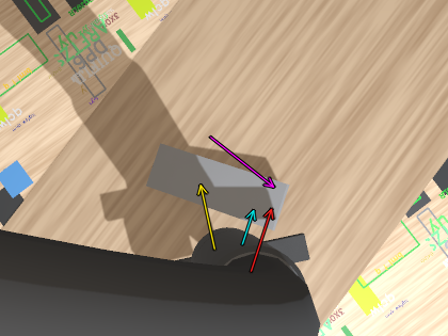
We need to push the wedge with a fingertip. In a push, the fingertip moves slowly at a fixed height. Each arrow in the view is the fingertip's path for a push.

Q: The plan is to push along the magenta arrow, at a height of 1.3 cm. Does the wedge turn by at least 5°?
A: Yes.
